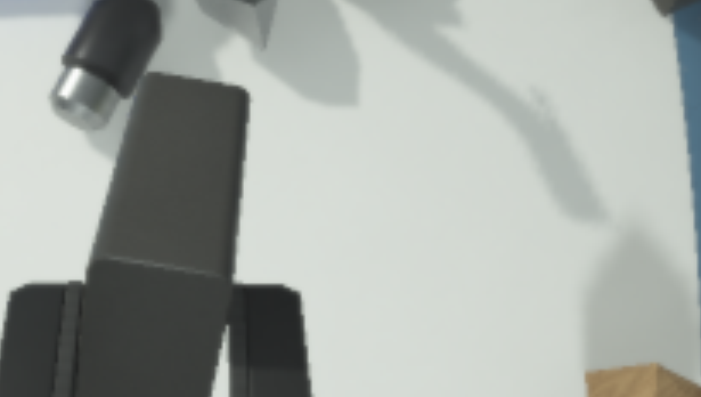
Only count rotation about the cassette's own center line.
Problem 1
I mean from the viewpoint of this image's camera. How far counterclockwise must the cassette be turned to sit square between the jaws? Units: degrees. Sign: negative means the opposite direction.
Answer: 8
